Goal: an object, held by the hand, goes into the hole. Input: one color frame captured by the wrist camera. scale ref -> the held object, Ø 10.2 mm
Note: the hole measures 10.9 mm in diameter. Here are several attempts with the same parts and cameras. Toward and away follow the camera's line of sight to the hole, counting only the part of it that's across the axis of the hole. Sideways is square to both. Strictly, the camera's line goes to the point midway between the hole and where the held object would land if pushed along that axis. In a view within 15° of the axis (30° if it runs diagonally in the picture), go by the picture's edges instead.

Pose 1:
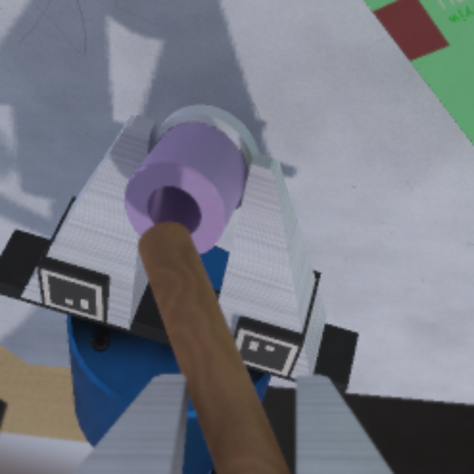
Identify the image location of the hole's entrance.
(174, 212)

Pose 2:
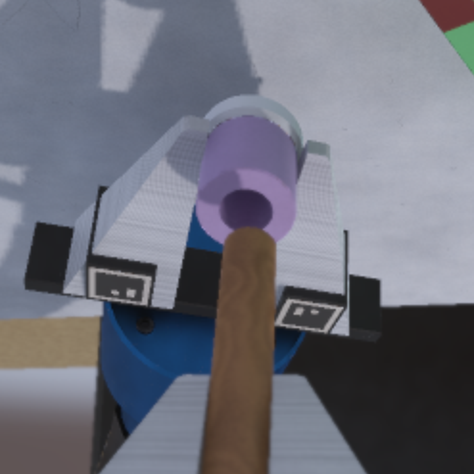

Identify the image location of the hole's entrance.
(246, 211)

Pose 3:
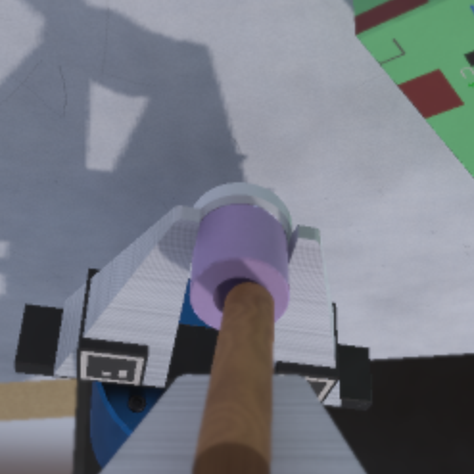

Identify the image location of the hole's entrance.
(239, 298)

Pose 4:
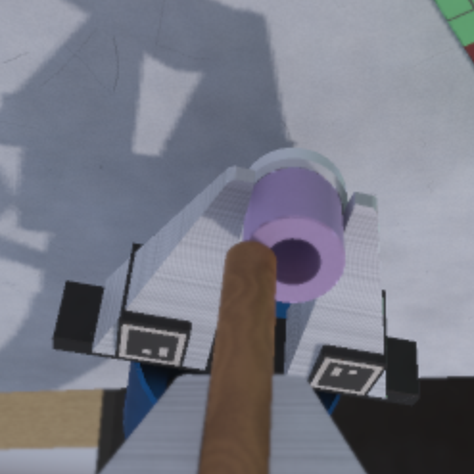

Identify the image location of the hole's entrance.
(293, 262)
